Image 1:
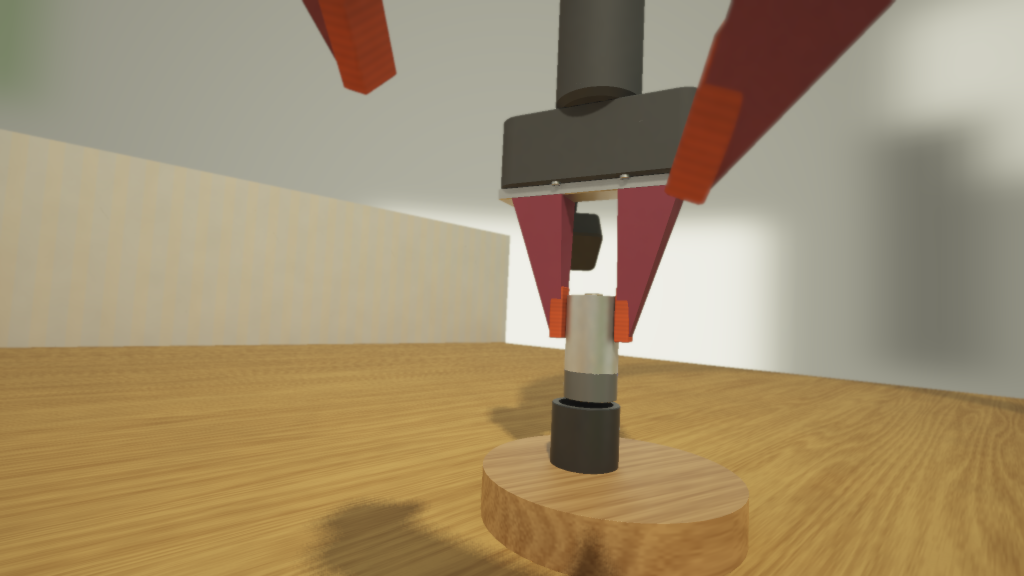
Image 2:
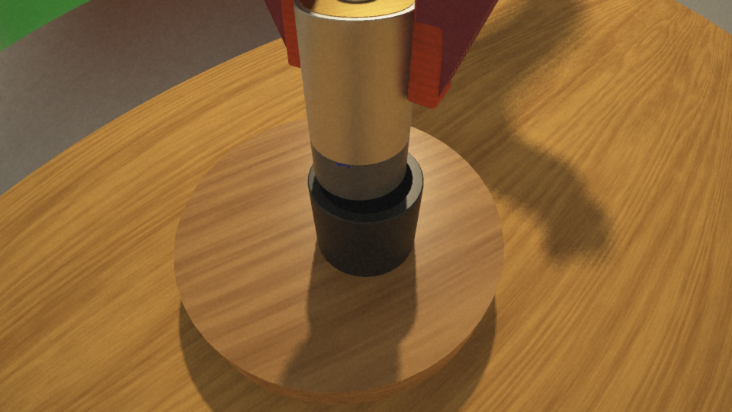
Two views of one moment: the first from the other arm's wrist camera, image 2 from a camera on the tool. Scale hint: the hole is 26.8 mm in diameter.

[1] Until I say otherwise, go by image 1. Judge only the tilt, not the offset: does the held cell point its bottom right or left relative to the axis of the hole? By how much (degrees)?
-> 0 degrees
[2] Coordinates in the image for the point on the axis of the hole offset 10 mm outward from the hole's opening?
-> [586, 382]
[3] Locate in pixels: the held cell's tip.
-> [589, 398]
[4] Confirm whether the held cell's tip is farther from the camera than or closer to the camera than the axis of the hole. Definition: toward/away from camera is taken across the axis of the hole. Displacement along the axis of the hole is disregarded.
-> closer
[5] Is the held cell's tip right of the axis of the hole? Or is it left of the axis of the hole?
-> right
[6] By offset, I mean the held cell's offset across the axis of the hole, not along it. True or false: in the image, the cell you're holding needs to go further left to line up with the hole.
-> True
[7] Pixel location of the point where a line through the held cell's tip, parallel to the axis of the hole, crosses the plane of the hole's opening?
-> [589, 403]
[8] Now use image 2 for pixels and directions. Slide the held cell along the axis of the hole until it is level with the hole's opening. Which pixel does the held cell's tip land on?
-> [360, 172]
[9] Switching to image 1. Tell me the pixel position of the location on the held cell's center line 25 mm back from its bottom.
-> [591, 346]
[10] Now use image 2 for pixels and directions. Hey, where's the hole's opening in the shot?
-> [365, 176]
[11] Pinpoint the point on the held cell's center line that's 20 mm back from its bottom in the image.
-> [359, 109]
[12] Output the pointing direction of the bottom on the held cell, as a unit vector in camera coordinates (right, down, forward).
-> [0.00, 0.63, 0.78]
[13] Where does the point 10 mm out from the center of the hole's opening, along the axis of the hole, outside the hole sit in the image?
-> [365, 150]
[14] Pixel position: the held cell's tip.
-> [360, 165]
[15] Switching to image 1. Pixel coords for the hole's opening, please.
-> [585, 402]
